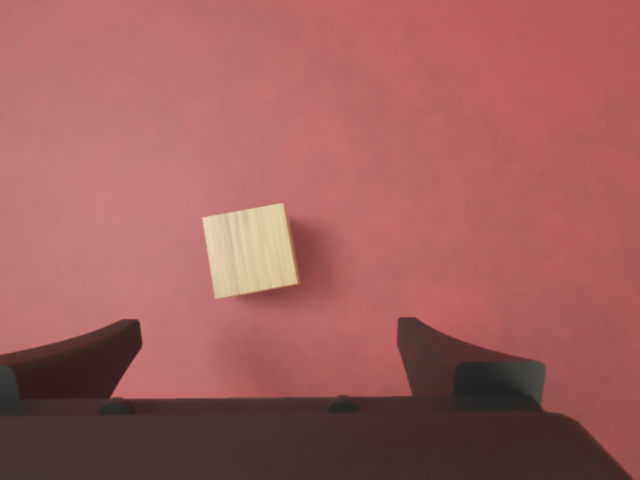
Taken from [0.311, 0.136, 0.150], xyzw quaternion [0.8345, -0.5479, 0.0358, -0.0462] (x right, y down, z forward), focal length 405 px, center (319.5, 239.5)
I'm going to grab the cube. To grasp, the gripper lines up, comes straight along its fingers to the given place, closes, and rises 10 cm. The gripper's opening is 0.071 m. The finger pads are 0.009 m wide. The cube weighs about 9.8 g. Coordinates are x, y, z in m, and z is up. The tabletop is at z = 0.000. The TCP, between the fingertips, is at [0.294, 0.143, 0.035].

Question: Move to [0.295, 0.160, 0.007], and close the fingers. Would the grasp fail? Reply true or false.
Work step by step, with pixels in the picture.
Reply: Open fingertips: [132, 301] and [336, 300]
Their height above the table: 0.007 m
Way in: clear.
The fingers overlap it by 0.008 m from their tips.
They only catch its edge, so the first finger pushes it aside.
Answer: true

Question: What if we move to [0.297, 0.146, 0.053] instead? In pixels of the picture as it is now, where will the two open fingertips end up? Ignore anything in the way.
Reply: [102, 326] and [405, 323]

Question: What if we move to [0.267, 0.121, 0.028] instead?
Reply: [176, 451] and [426, 449]

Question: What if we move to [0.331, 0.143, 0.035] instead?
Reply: [199, 211] and [445, 210]

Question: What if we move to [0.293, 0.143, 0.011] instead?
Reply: [170, 328] and [382, 326]
